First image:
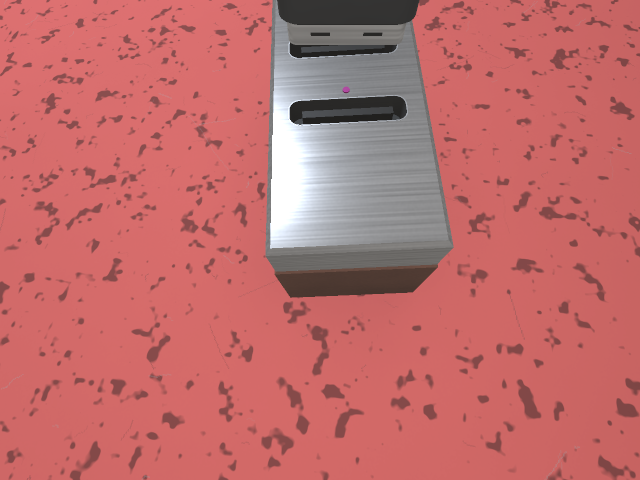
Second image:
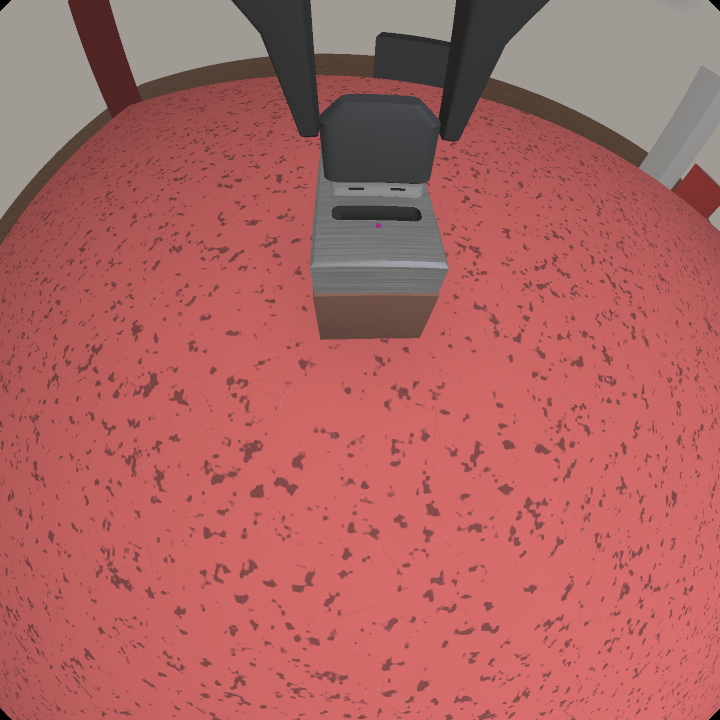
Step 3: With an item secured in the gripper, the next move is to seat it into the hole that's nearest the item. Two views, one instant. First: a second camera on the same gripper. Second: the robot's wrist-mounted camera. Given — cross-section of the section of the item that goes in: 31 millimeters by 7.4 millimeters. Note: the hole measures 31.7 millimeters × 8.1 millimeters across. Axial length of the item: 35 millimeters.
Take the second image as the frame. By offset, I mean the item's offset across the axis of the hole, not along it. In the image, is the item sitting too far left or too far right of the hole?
Left

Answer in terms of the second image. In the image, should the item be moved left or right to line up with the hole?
Right

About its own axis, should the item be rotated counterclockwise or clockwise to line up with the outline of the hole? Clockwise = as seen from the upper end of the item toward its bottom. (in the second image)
counterclockwise

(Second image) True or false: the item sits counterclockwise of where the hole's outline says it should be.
False.

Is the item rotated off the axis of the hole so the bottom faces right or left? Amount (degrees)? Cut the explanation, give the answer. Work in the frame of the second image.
right, 1.9 degrees

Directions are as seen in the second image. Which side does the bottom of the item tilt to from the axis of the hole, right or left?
right

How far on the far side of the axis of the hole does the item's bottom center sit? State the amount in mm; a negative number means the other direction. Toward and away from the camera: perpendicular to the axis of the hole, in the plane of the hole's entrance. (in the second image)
4.4
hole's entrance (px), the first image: (342, 45)
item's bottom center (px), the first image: (345, 35)
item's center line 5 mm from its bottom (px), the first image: (346, 18)
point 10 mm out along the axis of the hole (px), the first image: (343, 13)
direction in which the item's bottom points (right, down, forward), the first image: [0.00, 0.37, 0.93]
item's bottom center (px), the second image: (376, 190)
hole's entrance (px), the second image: (377, 212)
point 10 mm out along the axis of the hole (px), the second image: (379, 190)
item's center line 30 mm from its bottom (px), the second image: (380, 112)
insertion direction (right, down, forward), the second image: [-0.03, 0.37, 0.93]
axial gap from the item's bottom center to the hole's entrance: 6.8 mm
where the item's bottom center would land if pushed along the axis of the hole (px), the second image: (375, 204)
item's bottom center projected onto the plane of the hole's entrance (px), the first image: (344, 56)

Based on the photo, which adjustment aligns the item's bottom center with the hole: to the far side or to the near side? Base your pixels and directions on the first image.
far side

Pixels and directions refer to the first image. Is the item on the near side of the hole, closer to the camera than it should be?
Yes
